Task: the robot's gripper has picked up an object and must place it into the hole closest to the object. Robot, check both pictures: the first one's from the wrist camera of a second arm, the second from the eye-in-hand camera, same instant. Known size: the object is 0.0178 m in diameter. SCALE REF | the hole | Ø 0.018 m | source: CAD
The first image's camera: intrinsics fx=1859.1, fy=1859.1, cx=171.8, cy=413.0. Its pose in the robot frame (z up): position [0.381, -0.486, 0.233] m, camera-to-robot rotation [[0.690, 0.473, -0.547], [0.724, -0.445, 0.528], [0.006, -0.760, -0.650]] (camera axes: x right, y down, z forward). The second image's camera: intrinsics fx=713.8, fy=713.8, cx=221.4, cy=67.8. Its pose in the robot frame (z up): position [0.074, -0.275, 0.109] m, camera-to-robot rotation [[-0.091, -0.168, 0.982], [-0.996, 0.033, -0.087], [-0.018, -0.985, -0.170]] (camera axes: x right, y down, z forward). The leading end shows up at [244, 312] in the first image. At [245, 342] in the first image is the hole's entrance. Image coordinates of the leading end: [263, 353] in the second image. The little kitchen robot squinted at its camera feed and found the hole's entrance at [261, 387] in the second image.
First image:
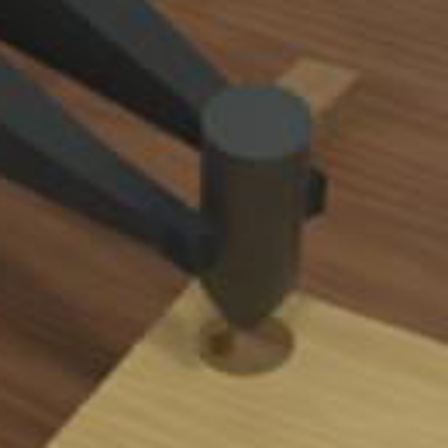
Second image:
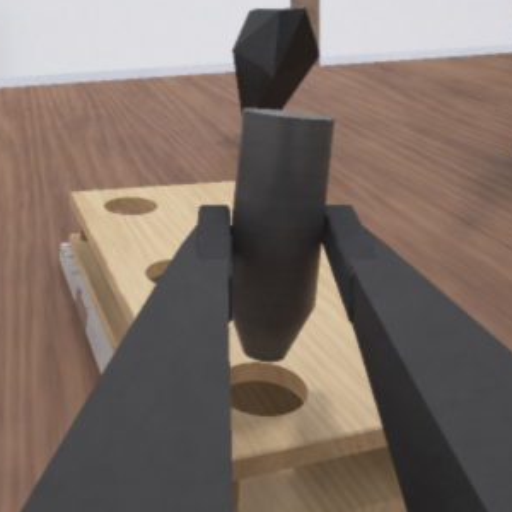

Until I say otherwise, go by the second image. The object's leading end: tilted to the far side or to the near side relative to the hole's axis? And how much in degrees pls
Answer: Near side, 8 degrees

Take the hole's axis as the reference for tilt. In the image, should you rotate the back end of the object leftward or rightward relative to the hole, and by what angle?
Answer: Leftward, 2°

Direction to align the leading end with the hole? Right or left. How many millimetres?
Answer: 0.0 mm

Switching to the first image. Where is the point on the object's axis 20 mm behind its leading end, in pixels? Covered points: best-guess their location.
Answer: [250, 235]

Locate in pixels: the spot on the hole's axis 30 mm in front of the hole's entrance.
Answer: [244, 211]

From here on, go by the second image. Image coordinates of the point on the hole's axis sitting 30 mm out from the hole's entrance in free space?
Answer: [271, 241]

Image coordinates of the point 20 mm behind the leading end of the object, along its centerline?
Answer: [274, 250]

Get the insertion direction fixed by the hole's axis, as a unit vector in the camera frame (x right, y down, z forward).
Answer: [-0.05, 0.99, 0.14]

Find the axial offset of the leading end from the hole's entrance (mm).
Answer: 7.2 mm

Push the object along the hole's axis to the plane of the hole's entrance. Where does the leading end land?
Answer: [261, 387]

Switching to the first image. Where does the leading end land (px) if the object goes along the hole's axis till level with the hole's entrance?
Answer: [245, 342]
